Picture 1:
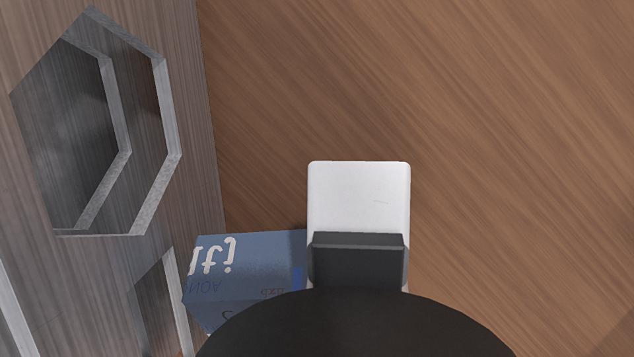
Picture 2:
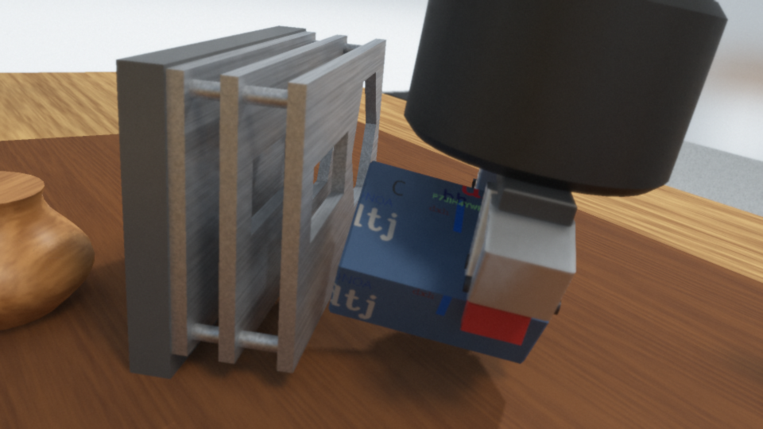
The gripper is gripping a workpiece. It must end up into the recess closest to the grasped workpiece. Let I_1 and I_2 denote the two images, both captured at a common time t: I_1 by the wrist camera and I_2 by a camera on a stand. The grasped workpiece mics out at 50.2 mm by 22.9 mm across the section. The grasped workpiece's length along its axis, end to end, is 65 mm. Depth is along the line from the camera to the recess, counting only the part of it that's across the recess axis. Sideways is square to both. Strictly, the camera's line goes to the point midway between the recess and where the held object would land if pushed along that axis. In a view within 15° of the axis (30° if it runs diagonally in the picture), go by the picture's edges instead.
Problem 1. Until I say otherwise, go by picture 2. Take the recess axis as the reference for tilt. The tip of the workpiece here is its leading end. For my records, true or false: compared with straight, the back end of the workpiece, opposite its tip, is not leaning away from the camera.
False

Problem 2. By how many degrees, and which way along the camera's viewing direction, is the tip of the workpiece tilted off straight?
7° toward the camera

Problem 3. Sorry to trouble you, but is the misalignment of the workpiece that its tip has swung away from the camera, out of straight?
No

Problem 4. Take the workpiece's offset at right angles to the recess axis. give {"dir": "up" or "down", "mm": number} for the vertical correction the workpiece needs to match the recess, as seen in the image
{"dir": "up", "mm": 15.6}

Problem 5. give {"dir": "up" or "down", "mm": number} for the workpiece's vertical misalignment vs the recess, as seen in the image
{"dir": "down", "mm": 15.6}

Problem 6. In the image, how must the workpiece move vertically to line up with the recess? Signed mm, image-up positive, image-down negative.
+15.6 mm

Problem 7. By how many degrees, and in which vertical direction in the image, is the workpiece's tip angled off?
8° up

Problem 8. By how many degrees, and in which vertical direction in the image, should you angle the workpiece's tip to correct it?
8° down

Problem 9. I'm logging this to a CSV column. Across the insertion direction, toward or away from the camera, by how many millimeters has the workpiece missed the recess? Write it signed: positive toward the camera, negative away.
-5.0

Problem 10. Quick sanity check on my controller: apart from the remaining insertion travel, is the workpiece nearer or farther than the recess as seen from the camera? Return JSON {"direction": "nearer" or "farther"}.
{"direction": "farther"}

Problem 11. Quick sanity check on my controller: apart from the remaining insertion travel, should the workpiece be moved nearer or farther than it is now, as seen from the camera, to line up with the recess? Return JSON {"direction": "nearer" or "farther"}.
{"direction": "nearer"}
